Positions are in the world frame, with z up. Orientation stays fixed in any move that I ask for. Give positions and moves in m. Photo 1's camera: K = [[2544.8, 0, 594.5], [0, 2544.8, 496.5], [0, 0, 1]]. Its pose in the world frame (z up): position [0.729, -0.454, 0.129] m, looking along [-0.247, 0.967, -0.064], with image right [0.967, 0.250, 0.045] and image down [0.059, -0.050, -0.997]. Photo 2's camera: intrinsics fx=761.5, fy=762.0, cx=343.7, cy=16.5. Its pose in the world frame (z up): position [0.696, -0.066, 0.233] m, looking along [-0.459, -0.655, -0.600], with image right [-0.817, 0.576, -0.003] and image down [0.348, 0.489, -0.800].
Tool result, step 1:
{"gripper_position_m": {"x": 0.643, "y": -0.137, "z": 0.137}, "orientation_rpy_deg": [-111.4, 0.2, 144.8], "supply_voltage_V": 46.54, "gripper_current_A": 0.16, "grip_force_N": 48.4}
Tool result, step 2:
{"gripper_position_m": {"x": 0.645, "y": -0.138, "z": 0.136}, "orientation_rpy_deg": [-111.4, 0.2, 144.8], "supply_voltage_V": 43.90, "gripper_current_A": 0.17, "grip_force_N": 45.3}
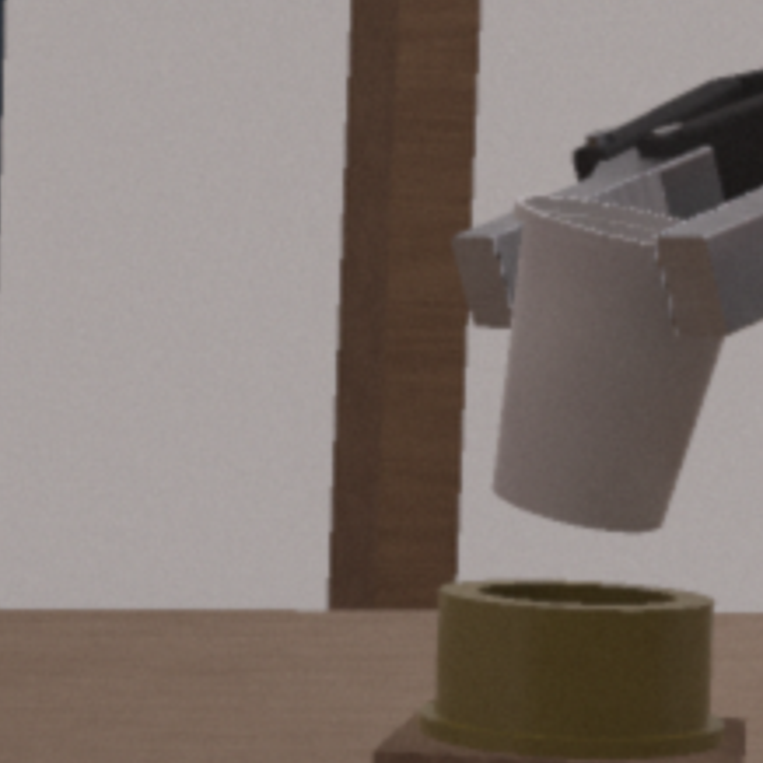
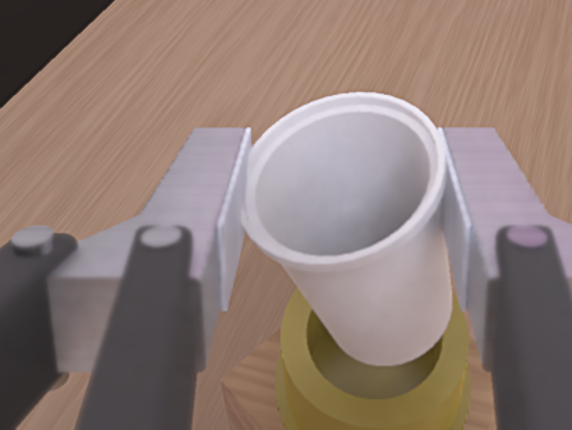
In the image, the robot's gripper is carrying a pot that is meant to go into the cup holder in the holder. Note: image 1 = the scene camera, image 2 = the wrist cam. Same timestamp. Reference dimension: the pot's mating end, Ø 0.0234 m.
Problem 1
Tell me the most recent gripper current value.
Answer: 0.17 A
